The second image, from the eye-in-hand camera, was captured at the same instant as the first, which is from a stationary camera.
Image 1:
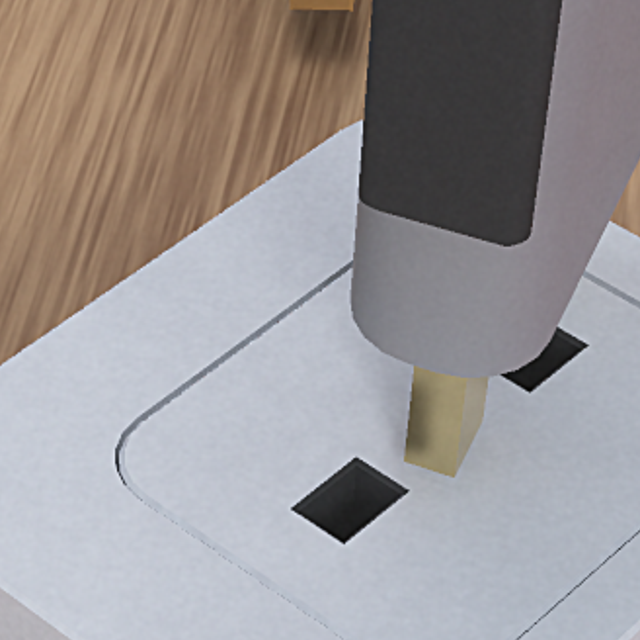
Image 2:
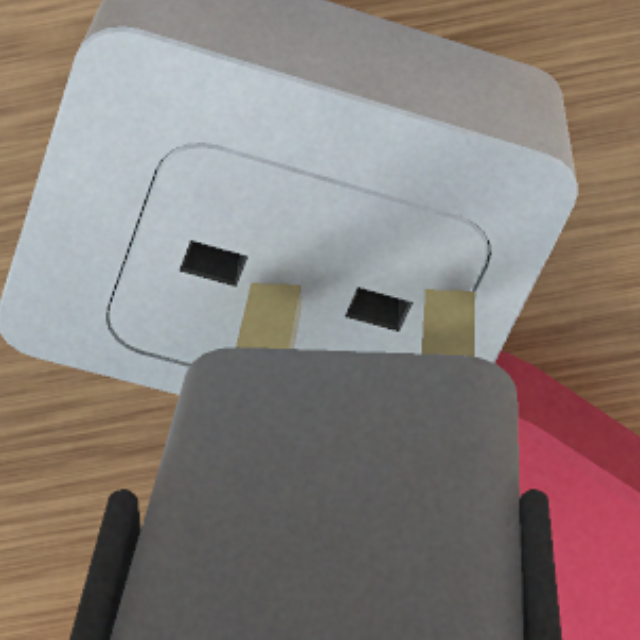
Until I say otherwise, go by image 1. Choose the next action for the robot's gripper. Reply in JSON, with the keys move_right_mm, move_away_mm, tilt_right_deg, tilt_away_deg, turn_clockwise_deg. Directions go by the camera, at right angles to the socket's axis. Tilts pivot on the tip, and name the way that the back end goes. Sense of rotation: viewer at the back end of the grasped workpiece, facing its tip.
{"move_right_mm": -2.9, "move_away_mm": -8.0, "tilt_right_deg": 0, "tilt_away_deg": 3, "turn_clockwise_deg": 19}
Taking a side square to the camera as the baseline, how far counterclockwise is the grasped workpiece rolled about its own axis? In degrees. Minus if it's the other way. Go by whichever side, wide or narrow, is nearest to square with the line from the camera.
-13.8
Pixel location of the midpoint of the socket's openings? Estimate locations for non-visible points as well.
(444, 424)
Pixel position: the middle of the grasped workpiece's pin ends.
(491, 350)
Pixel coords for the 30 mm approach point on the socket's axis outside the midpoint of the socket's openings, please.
(479, 107)
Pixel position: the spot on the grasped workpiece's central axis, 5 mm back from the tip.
(497, 304)
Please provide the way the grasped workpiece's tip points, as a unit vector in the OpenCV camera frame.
[0.00, 0.68, 0.74]
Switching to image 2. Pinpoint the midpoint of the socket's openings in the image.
(297, 286)
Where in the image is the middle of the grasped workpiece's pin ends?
(363, 296)
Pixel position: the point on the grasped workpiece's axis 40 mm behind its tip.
(325, 599)
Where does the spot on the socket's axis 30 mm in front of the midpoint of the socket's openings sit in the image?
(268, 492)
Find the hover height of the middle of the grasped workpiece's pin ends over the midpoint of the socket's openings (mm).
0.8 mm
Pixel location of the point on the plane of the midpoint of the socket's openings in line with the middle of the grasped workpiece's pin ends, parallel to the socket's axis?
(363, 292)
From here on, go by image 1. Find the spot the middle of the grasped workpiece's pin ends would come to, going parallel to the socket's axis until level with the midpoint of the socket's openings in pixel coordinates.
(490, 358)
